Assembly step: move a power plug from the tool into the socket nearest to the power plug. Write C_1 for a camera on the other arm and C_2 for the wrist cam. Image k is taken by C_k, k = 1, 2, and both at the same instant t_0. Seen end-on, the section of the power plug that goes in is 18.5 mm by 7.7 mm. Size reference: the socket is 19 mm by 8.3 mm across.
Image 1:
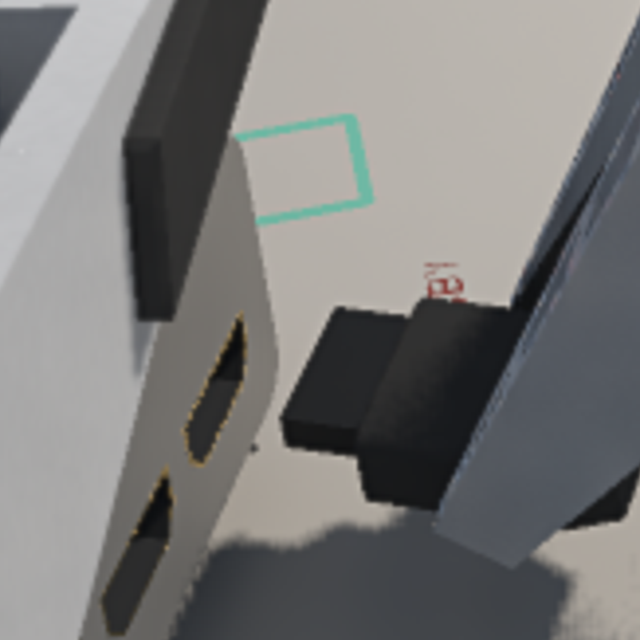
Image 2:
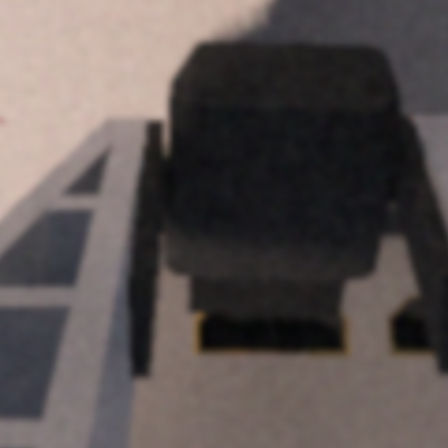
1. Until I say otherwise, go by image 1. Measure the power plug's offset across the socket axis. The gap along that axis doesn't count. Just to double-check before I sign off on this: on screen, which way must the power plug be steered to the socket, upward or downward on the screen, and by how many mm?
Downward, 3 mm

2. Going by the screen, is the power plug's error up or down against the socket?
The error is up on the screen.
